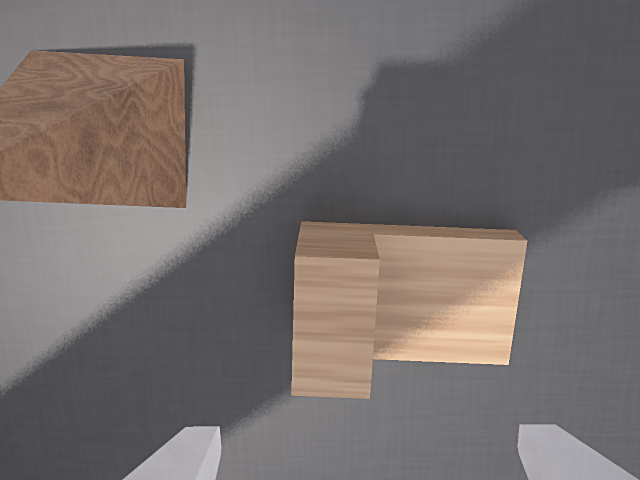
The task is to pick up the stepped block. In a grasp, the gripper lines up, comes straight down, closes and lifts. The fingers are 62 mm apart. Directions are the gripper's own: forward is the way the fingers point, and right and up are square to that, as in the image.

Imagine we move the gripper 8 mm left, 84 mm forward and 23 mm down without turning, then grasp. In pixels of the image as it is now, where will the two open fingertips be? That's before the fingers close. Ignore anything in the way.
[244, 344] and [416, 342]

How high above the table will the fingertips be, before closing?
22 mm

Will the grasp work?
Yes.
